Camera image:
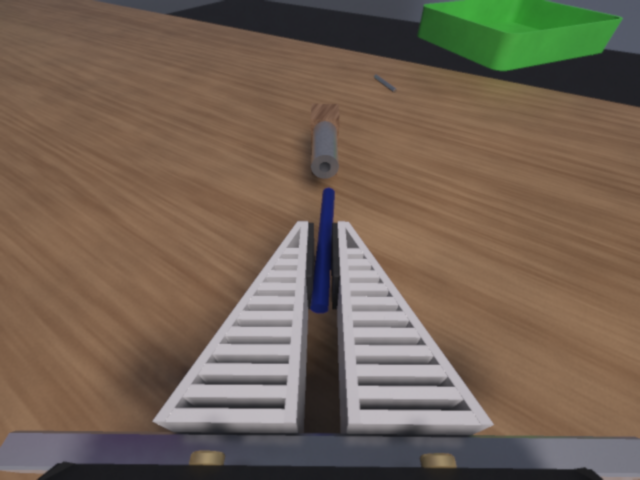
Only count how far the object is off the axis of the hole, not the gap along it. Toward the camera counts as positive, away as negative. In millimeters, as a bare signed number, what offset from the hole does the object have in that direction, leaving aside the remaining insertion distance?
5.6
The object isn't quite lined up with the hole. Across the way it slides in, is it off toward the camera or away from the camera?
toward
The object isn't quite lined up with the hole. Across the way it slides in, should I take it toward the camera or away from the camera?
away
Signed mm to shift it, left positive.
1.4 mm
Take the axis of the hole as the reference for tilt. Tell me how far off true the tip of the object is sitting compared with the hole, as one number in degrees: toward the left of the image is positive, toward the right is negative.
-3°
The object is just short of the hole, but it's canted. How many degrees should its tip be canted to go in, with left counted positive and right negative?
+3°
